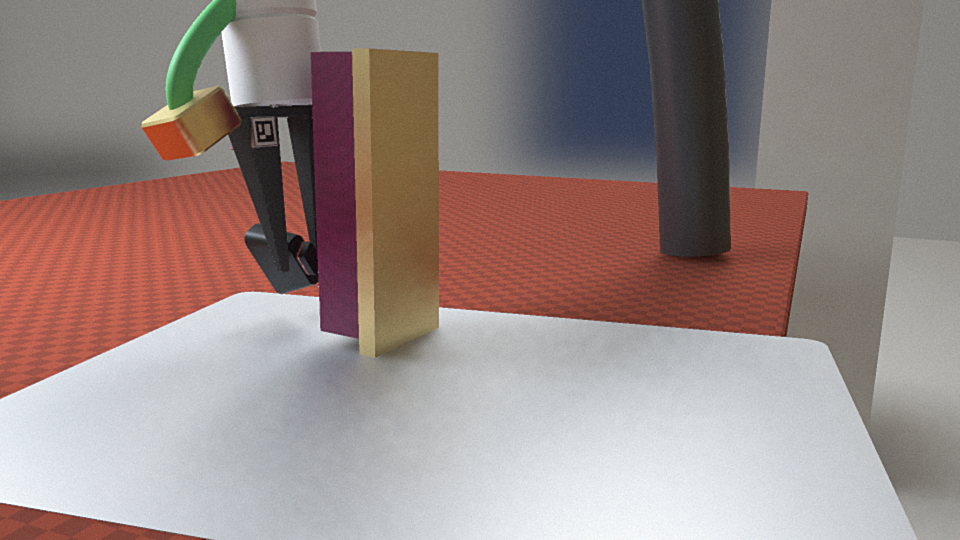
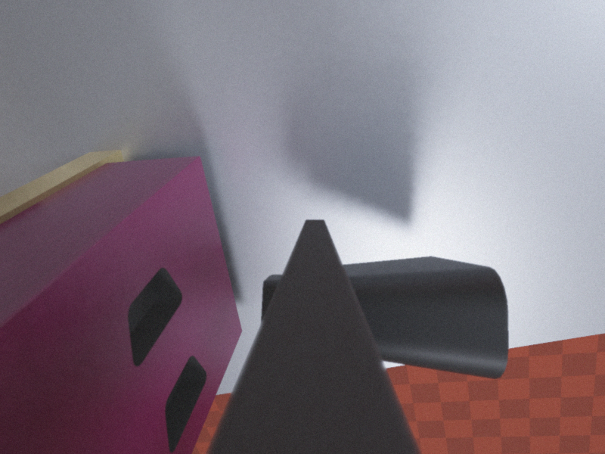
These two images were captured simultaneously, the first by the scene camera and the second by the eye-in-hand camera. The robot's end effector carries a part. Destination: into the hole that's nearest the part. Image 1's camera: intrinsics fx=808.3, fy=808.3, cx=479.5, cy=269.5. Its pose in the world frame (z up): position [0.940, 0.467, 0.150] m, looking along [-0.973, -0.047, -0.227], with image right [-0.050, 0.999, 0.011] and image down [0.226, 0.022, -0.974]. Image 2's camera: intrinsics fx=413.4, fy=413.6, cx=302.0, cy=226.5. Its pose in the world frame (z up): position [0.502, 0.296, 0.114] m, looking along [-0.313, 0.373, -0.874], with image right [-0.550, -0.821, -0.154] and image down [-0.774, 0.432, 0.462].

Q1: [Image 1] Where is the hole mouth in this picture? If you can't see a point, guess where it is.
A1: (341, 256)
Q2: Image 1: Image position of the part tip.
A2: (314, 260)
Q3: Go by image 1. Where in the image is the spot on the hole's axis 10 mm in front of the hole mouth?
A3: (328, 254)
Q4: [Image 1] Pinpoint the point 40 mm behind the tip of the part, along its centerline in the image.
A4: (271, 259)
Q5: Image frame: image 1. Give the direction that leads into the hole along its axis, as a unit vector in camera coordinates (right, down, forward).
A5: [0.87, 0.12, -0.48]
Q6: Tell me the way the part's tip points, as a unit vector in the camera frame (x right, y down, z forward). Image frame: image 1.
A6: [0.80, 0.02, -0.60]
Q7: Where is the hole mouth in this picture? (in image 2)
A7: (154, 308)
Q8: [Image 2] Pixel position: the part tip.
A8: (266, 301)
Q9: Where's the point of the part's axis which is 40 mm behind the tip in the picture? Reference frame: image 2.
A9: (450, 303)
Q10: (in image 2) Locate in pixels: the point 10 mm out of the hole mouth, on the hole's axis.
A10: (197, 309)
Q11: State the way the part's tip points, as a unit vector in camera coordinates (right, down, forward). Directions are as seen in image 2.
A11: [-1.00, -0.01, 0.03]
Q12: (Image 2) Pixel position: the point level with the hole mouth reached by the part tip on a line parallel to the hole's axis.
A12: (169, 302)
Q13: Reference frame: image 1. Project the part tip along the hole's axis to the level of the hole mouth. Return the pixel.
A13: (344, 264)
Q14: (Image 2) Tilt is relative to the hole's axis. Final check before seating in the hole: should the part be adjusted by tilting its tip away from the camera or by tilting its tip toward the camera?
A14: It should be adjusted by tilting its tip 10° away from the camera.
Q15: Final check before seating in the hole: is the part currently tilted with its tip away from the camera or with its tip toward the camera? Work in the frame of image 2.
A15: It is tilted with its tip 10° toward the camera.
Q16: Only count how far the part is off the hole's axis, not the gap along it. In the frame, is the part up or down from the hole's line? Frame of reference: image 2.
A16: It's up from the line in the frame.
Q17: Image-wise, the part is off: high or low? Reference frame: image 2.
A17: High
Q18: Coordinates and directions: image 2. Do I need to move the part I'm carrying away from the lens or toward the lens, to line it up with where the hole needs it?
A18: I need to move it toward the lens.
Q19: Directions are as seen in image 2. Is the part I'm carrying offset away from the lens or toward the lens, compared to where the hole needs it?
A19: It's offset away from the lens.
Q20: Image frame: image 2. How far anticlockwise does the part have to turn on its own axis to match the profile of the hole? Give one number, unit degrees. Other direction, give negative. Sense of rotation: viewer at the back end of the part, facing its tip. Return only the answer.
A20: 28
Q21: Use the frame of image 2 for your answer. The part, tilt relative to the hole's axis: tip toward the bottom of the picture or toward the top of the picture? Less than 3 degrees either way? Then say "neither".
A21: neither
